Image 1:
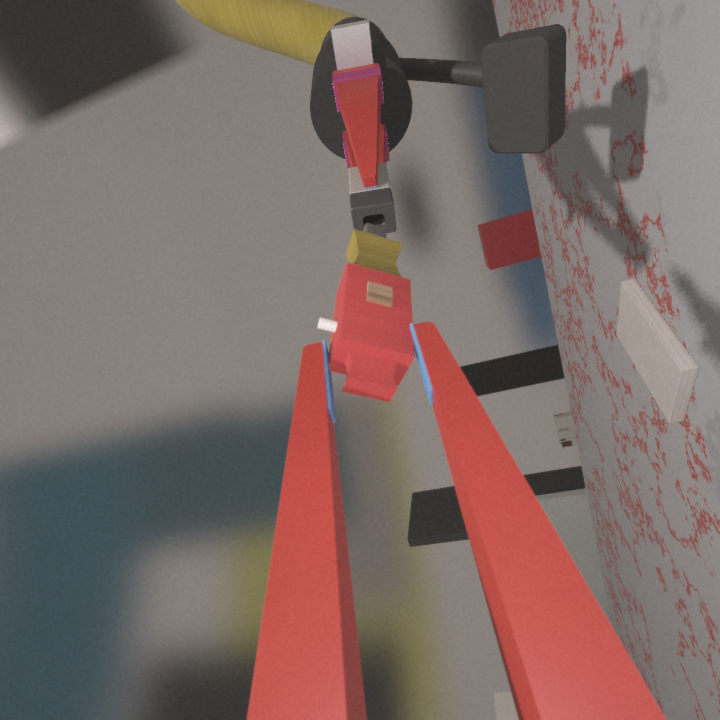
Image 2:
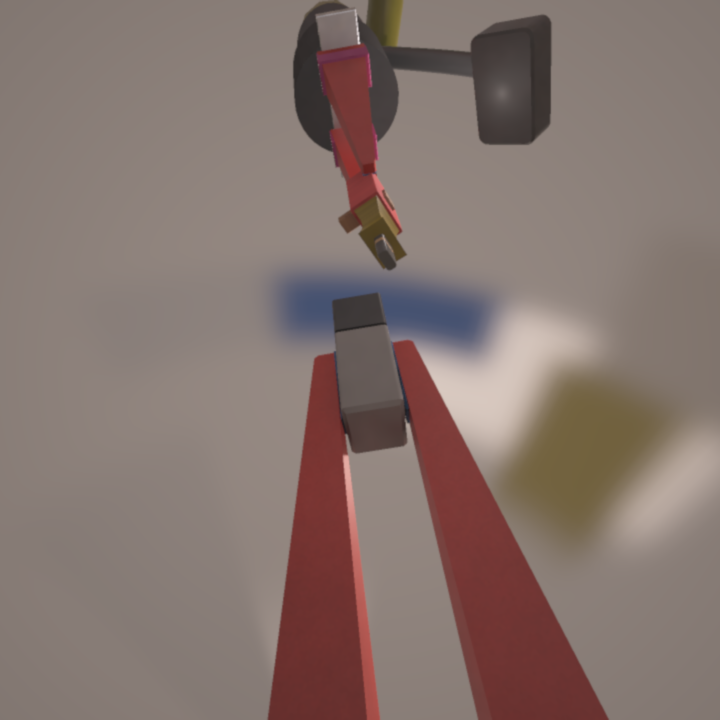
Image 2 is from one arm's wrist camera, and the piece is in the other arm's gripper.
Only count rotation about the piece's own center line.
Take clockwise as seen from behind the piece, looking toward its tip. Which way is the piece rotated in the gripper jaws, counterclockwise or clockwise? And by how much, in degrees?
25° clockwise
